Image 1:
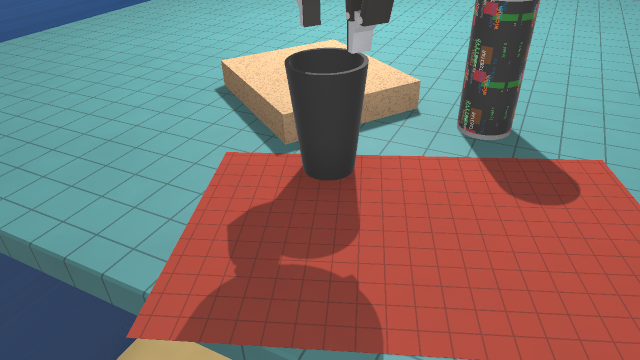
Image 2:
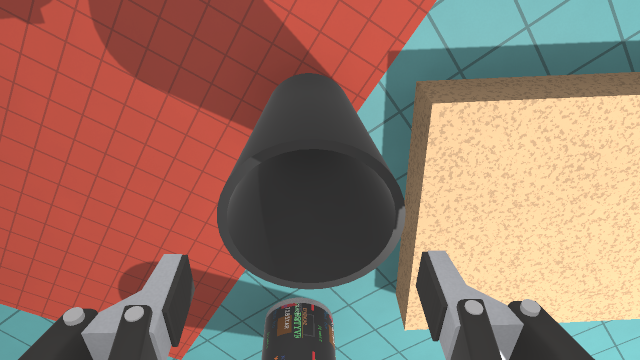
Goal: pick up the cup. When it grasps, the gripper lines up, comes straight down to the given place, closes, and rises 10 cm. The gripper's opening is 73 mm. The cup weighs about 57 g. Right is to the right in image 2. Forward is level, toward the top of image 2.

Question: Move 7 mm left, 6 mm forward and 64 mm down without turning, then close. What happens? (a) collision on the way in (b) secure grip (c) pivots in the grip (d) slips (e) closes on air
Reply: a

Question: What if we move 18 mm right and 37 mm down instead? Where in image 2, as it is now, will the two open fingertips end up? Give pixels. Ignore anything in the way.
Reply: (259, 204) and (441, 202)

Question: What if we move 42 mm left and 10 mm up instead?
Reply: (41, 300) and (289, 296)
